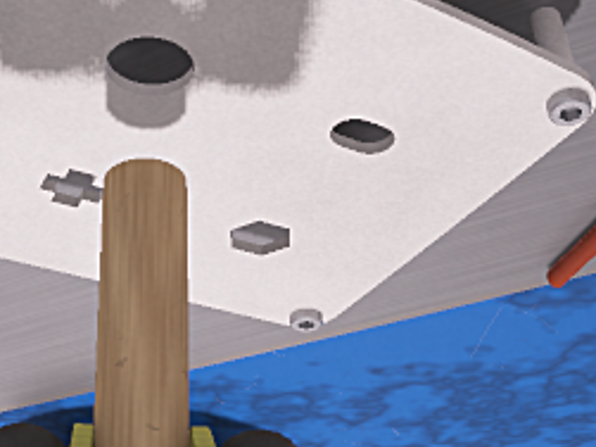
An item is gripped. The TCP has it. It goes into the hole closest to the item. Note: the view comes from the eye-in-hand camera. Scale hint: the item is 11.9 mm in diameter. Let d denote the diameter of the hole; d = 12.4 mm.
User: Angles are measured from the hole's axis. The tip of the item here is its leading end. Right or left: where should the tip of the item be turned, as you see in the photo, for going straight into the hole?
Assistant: right

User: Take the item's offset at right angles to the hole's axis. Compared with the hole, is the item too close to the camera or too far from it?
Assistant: Too far
